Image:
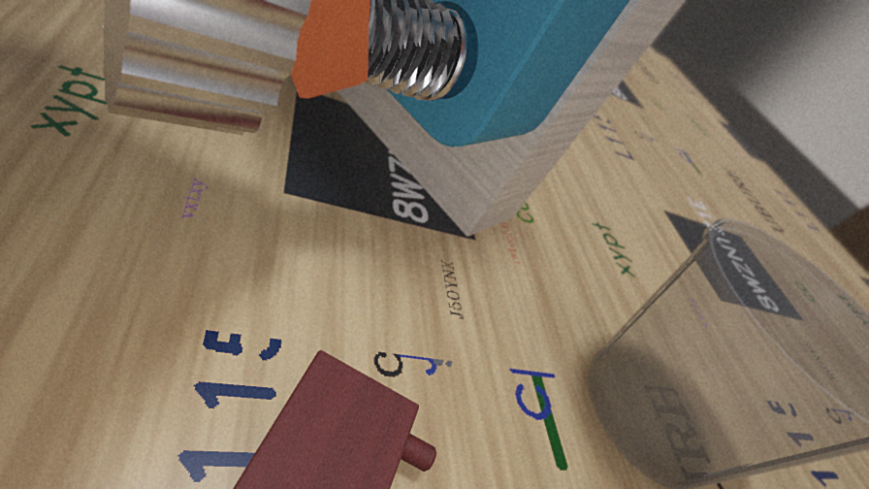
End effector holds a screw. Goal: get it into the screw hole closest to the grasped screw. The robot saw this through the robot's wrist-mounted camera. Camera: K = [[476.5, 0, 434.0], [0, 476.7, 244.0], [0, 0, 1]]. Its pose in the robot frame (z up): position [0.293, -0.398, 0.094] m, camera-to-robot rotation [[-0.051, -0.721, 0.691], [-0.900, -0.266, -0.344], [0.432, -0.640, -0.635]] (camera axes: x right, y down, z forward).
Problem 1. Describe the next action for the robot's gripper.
Tilt the screw's tail end 14 degrees toward the bottom of the picture and 13 degrees to the near side, pivoting on its tip. Shift the screw 1.2 mm toward the top of the picture and 2.5 mm to the far side. Then push it straight in.

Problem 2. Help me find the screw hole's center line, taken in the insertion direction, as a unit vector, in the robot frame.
[0.65, -0.76, 0.00]

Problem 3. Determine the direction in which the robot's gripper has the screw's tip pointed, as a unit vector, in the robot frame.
[0.37, -0.92, -0.08]

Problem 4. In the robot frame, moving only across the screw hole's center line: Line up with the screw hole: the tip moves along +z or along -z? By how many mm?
-z, 0.3 mm
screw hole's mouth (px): (441, 51)
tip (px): (439, 57)
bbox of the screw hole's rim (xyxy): [408, 1, 478, 99]
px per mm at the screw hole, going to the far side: 3.3
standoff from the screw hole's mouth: 3.6 mm
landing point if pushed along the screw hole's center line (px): (449, 57)
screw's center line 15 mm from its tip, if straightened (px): (391, 56)
